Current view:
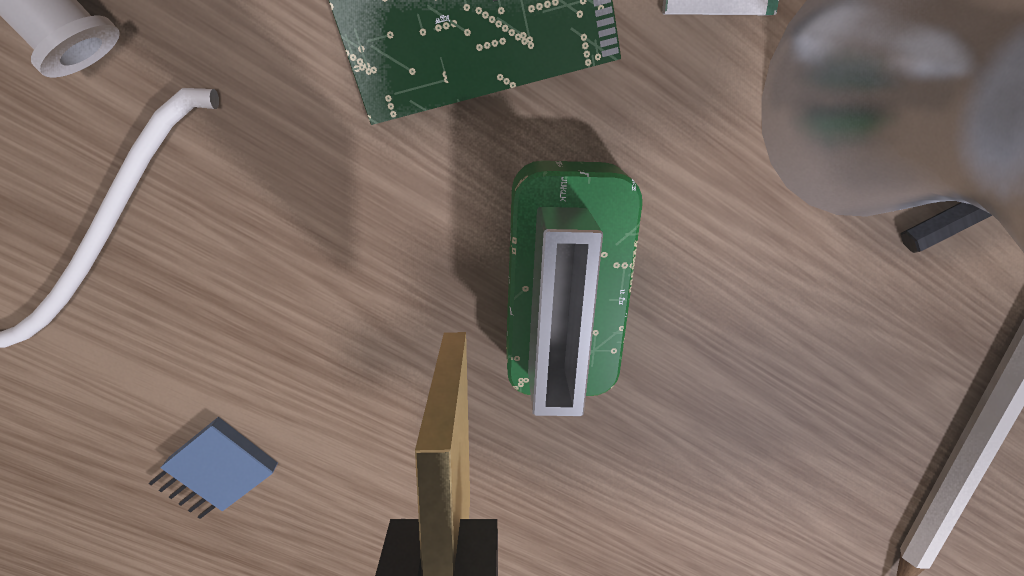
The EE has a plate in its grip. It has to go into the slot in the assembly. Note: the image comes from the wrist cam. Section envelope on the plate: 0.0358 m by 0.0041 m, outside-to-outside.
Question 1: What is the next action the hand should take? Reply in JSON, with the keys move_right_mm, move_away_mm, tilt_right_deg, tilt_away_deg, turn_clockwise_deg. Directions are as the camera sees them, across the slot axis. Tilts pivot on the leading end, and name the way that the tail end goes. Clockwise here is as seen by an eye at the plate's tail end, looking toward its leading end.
{"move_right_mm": 22.6, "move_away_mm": -11.1, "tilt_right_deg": -1, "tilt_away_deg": 8, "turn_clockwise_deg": 2}
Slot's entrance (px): x=565, y=331
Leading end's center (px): x=457, y=419
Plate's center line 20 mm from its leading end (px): x=449, y=483
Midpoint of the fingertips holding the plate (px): x=446, y=537
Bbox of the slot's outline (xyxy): [545, 243, 588, 407]
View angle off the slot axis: 29 degrees
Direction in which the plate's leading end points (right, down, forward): [-0.04, -0.27, 0.96]
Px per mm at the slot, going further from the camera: 4.3
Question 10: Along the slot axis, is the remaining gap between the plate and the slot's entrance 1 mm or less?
No
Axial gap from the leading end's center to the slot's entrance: 0.0121 m
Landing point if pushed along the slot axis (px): x=460, y=383
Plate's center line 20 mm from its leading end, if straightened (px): x=450, y=497
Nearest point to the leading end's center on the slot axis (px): x=573, y=361
